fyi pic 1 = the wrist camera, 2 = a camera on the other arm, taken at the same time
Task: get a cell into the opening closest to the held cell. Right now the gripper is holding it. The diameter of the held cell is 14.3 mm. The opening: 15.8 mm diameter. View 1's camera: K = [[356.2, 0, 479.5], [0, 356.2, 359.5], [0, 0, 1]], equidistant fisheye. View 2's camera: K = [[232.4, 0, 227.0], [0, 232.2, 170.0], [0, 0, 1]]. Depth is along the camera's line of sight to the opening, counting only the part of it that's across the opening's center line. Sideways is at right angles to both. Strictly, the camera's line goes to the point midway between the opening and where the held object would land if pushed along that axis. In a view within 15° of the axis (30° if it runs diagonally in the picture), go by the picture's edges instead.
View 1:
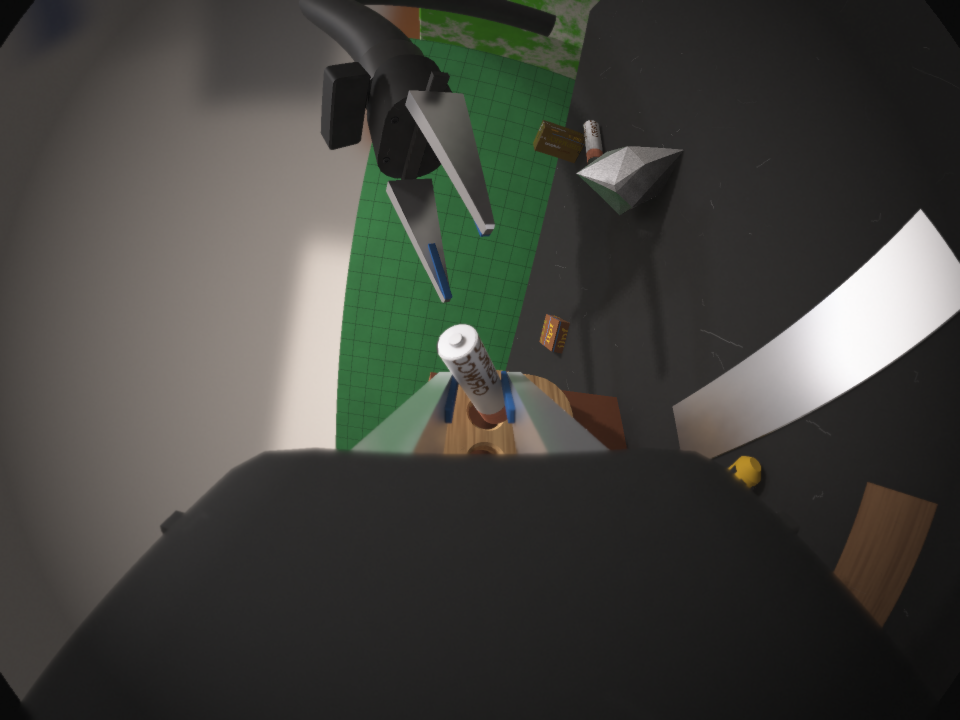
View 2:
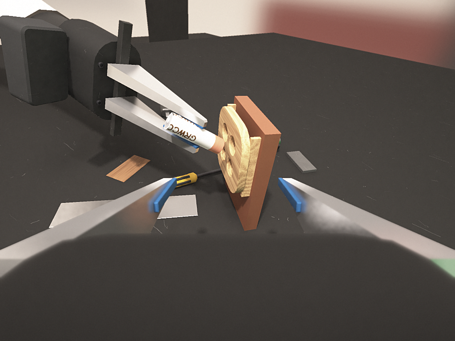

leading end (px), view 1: (496,409)
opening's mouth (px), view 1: (486,412)
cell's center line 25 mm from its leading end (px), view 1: (479,380)
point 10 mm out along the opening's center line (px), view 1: (492,402)
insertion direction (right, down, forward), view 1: [-0.26, 0.55, 0.79]
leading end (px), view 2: (219,146)
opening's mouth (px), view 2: (232,145)
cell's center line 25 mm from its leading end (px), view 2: (195,134)
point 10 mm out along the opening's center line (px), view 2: (221,146)
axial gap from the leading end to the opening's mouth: 10.2 mm
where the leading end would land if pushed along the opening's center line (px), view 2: (230,145)
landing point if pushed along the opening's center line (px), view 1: (490,419)
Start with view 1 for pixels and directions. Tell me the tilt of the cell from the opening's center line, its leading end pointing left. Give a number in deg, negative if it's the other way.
-27.4
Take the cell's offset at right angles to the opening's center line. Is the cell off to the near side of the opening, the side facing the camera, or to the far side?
near
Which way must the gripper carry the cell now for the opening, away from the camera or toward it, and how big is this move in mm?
Away from the camera, 1.7 mm.
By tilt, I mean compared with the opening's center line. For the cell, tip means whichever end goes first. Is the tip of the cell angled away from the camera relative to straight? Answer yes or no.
yes
